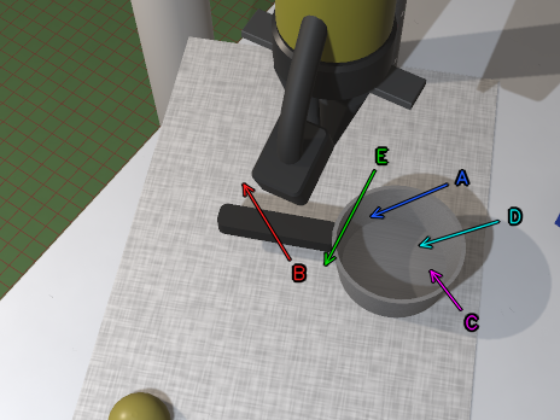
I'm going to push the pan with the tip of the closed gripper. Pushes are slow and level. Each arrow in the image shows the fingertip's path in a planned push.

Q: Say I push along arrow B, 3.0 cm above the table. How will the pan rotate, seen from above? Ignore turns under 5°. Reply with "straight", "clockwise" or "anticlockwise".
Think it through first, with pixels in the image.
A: The push goes from (289, 259) to (244, 184).
In the image, it goes mostly up.
The center of mass is at (385, 255). Projected to the push's height, it's at (387, 248).
The push's line passes left of the center of mass.
Pushing up, left of the center of mass, turns it clockwise.
Answer: clockwise
